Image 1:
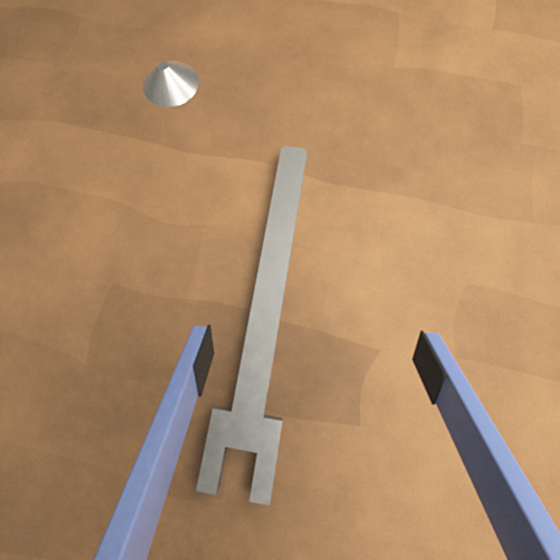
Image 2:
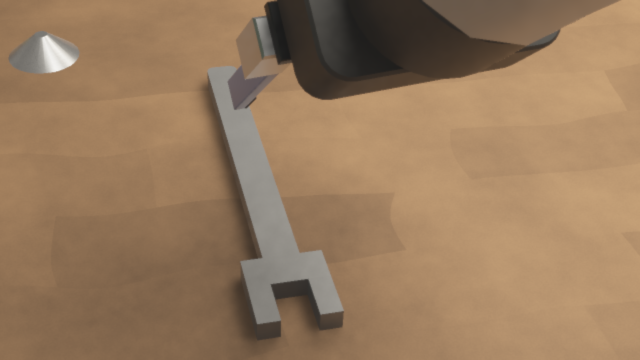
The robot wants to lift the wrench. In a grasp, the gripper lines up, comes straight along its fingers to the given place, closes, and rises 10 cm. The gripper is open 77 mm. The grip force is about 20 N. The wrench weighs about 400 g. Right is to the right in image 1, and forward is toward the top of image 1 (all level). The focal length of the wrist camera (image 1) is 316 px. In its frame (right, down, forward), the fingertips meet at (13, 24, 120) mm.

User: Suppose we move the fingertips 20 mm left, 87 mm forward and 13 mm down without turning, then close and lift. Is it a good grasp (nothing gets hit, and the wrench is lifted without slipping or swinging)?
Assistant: No.

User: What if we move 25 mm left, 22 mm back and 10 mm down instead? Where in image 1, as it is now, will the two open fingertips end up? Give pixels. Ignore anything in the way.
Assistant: (154, 396) and (348, 403)

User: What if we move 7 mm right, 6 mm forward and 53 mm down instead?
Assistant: (247, 333) and (388, 337)
